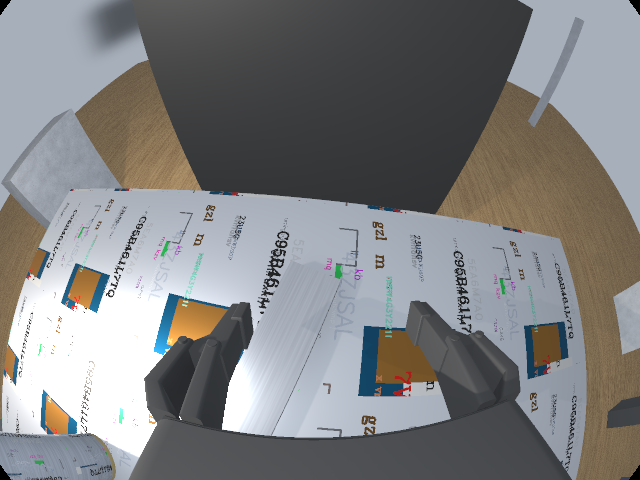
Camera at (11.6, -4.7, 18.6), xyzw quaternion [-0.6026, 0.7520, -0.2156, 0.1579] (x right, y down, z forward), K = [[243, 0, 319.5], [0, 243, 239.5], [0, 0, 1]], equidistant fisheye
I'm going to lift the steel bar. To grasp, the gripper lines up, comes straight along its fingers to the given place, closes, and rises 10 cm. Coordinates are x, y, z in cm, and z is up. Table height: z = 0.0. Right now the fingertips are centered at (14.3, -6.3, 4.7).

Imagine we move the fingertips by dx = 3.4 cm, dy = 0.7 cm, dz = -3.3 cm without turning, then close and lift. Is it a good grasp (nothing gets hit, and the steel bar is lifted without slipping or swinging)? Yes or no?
No
